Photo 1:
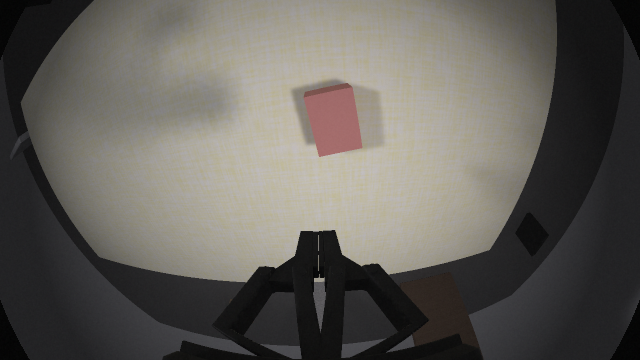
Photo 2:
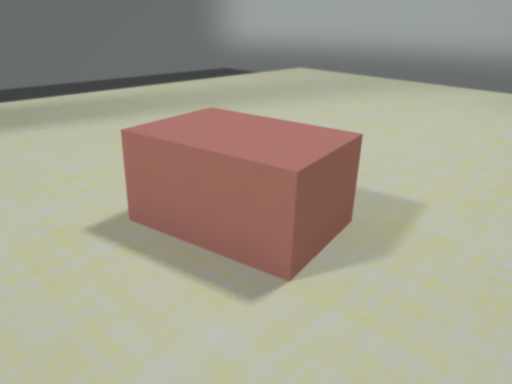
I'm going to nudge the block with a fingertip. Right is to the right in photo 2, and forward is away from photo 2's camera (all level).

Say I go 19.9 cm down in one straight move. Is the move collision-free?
No.
